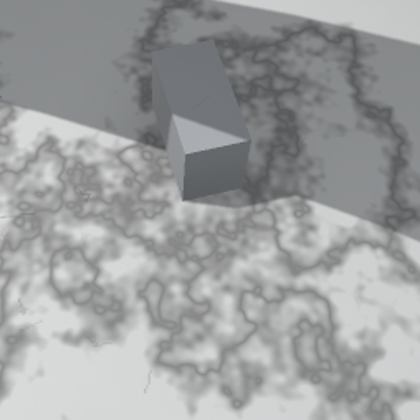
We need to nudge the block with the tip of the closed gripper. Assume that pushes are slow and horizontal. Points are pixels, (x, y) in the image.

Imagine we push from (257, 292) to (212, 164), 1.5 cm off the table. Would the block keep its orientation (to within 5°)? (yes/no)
yes
